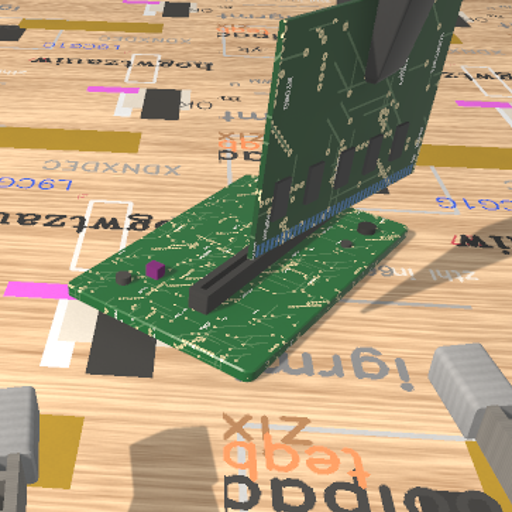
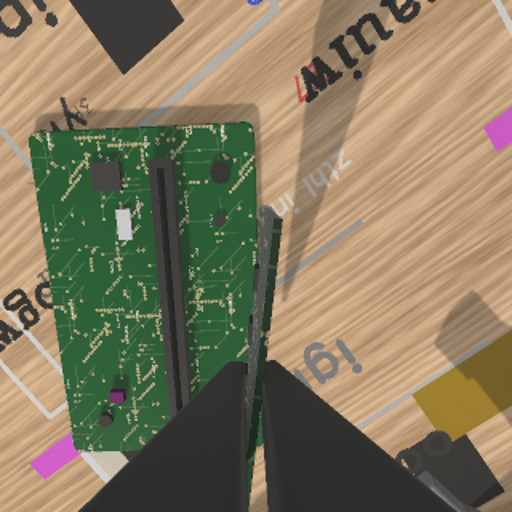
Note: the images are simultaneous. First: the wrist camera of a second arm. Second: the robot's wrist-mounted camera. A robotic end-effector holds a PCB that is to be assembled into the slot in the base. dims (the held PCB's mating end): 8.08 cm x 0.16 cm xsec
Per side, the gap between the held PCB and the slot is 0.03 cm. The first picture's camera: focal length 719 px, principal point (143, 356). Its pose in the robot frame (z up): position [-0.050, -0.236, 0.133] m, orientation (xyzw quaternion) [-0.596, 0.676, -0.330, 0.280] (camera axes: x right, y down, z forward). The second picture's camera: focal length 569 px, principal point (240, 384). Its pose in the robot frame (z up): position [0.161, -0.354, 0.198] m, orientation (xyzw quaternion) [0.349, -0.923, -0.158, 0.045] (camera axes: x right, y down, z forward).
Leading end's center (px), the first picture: (338, 211)
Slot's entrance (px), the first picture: (271, 238)
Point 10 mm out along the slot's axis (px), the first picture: (275, 211)
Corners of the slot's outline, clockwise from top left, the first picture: (202, 285), (323, 197), (328, 199), (208, 288)
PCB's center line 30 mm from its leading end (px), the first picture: (360, 110)
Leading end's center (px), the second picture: (250, 349)
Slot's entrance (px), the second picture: (170, 298)
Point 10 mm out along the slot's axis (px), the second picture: (166, 304)
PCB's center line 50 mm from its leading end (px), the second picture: (253, 411)
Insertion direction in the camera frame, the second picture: [0.03, -0.32, 0.95]
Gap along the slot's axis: 24 mm
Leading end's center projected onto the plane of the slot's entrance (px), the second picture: (251, 330)
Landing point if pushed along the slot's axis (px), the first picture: (324, 279)
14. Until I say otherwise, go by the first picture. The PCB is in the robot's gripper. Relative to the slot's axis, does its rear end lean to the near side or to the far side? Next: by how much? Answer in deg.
Near side, 1°
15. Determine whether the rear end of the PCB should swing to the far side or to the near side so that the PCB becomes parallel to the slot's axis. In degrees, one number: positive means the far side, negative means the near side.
1
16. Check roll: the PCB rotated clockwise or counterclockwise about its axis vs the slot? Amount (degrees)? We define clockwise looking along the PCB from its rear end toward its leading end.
Clockwise, 8°
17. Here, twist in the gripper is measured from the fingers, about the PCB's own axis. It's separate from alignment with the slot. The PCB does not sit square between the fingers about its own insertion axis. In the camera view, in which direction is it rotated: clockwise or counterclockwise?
Clockwise
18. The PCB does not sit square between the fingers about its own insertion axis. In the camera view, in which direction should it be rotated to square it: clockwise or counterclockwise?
Counterclockwise
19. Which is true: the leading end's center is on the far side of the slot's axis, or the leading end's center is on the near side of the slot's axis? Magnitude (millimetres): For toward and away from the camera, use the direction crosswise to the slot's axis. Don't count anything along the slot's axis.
Near side, 22 mm
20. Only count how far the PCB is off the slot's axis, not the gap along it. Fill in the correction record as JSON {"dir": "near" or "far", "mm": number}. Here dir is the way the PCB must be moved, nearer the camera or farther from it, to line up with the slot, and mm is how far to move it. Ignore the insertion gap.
{"dir": "far", "mm": 22}
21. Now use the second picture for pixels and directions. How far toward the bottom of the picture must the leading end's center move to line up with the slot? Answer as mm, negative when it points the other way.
-11
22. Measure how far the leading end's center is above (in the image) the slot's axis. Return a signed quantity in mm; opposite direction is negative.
-11
